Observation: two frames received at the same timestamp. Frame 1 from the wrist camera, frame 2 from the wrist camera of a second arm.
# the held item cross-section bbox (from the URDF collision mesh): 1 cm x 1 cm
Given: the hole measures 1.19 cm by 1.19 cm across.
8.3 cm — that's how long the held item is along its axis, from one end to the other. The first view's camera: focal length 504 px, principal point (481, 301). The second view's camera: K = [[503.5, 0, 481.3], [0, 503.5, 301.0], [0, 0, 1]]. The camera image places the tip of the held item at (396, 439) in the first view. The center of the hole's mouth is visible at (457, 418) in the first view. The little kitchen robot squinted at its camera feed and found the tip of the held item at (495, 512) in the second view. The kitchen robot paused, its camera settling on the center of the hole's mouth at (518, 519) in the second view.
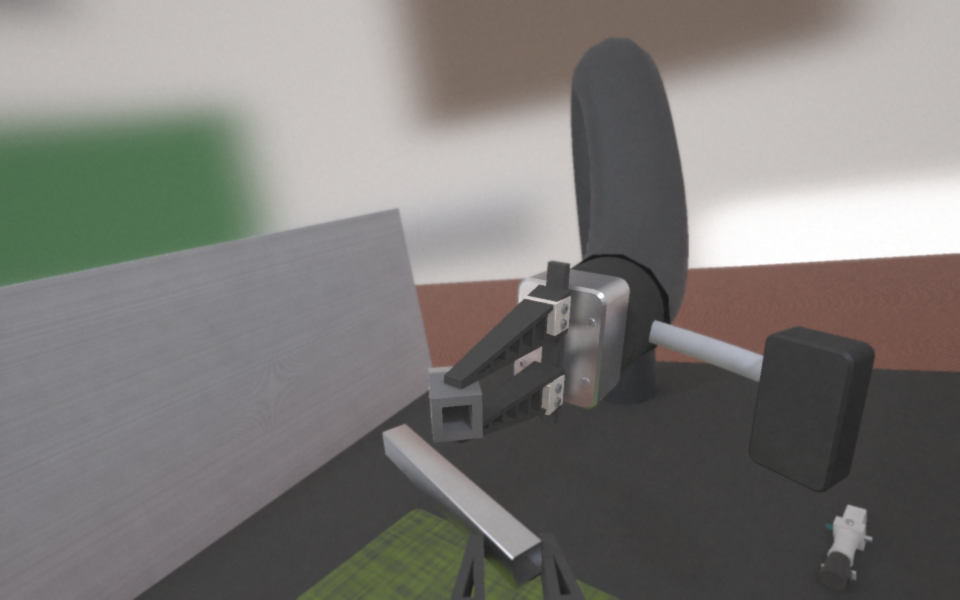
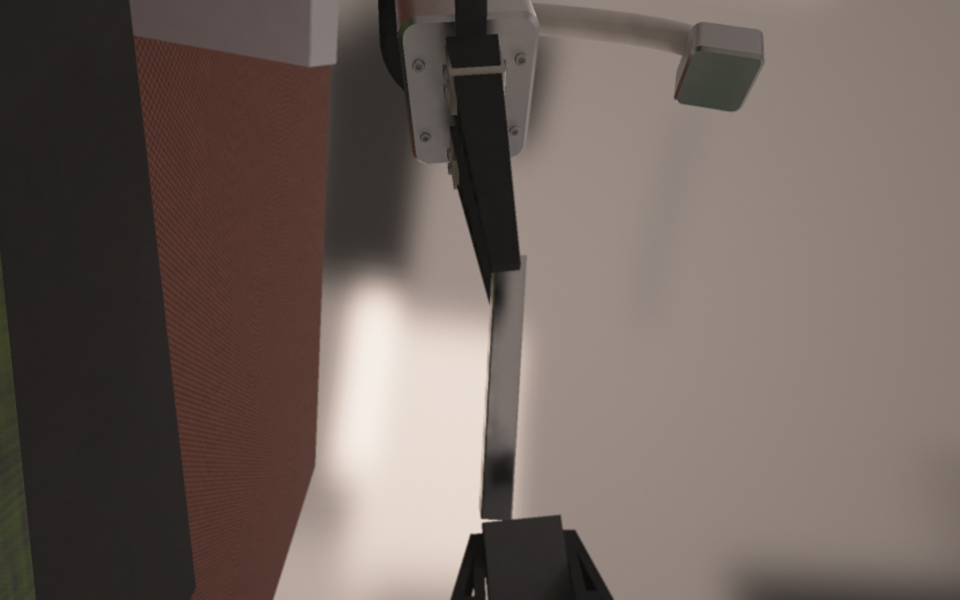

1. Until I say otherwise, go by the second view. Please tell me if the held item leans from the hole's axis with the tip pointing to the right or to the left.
left
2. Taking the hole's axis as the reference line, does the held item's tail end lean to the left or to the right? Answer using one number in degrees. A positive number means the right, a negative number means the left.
+9
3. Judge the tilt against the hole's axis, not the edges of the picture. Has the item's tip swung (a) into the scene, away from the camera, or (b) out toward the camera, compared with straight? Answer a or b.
a
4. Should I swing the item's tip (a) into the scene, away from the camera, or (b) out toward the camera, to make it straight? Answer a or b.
b
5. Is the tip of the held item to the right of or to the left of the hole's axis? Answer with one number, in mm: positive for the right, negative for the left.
-6.8
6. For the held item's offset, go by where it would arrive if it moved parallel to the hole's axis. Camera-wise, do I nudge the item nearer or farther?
nearer
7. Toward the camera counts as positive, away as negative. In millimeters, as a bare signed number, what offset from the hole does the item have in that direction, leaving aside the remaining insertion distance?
-24.1
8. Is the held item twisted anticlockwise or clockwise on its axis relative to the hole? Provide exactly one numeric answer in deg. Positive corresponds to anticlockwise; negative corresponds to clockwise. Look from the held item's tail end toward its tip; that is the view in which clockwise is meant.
+2
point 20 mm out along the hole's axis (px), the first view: (463, 449)
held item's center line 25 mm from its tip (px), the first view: (425, 467)
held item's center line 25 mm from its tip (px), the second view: (499, 435)
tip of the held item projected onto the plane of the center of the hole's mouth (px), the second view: (495, 522)
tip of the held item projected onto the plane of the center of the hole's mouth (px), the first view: (396, 435)
